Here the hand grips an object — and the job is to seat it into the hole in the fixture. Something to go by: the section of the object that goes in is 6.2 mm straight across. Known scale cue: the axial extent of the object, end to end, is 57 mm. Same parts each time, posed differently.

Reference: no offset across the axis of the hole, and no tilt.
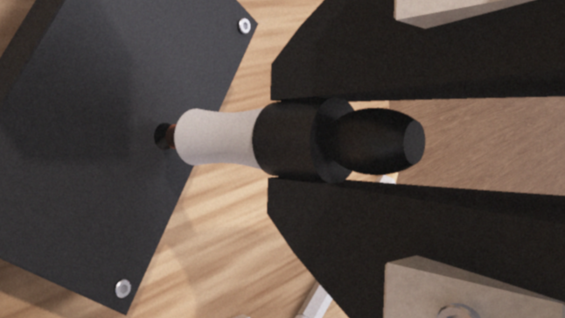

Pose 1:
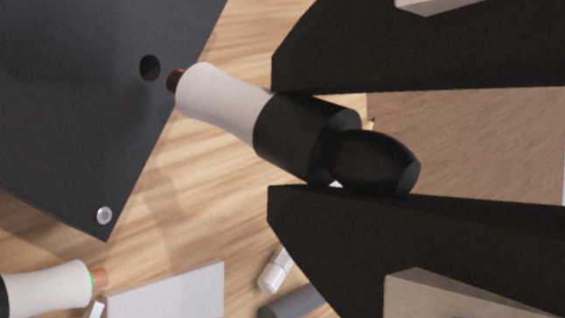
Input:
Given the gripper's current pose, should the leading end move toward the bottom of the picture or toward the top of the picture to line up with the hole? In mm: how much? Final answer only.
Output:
up, 4 mm

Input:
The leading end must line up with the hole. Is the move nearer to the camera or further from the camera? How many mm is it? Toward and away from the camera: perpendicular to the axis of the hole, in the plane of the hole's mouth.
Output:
nearer, 1 mm

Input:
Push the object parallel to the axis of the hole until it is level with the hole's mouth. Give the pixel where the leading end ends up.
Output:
(152, 82)

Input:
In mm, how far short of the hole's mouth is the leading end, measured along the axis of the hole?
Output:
9 mm

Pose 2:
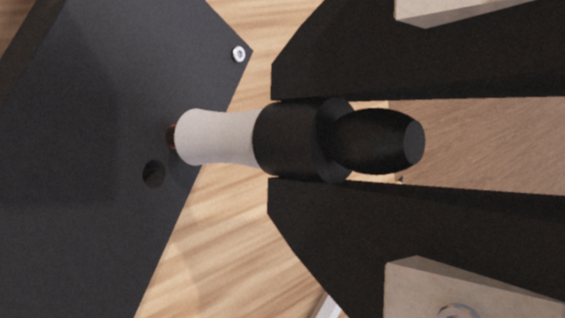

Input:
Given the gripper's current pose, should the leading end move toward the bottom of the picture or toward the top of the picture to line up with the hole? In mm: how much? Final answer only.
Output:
down, 10 mm

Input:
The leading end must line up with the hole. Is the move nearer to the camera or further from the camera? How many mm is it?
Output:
nearer, 5 mm

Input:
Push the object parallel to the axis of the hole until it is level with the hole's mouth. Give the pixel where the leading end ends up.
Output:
(174, 136)

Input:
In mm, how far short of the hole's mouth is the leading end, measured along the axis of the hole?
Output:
0 mm

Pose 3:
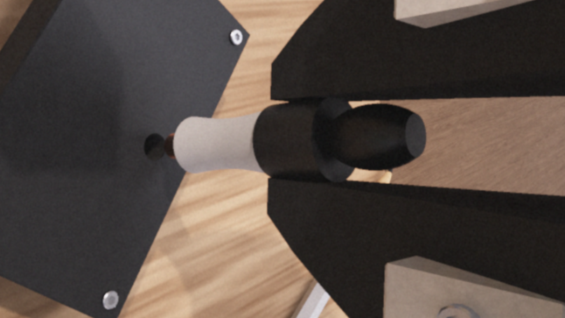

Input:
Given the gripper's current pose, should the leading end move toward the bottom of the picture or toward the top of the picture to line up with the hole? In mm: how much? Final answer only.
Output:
0 mm

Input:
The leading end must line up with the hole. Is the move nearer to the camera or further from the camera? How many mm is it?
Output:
nearer, 2 mm

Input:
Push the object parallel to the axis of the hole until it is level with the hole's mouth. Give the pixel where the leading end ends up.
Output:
(160, 145)

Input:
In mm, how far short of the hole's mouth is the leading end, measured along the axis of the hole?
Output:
5 mm

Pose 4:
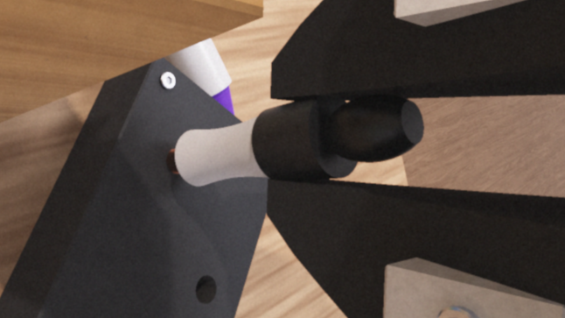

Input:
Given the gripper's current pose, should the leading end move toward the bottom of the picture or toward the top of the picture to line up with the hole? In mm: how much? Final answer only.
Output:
down, 31 mm

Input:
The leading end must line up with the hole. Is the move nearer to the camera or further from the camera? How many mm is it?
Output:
further, 13 mm

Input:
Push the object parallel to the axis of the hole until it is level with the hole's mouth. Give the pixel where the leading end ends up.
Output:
(174, 161)

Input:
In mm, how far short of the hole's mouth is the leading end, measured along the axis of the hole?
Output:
0 mm
